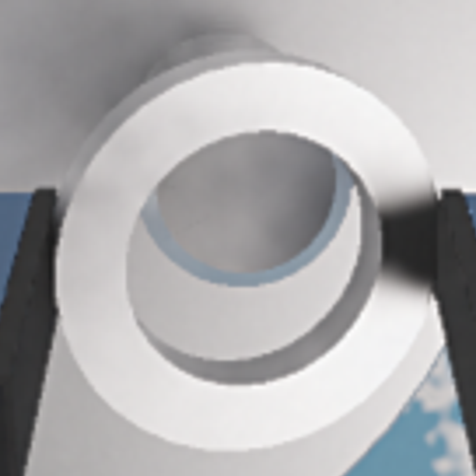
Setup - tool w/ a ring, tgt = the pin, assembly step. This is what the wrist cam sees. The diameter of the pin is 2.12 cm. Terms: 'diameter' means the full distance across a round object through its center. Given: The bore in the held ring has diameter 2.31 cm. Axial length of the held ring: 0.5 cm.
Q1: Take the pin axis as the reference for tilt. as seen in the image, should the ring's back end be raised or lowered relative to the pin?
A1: it should be raised.
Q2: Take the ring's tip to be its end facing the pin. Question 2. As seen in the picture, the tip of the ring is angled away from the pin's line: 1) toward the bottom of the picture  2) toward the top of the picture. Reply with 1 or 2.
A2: 2
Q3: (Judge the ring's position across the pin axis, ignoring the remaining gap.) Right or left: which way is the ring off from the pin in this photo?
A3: It's off to the left.
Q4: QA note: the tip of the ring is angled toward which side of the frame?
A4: Left
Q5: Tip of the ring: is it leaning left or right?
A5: Left.
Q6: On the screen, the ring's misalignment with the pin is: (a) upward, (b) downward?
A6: (b) downward
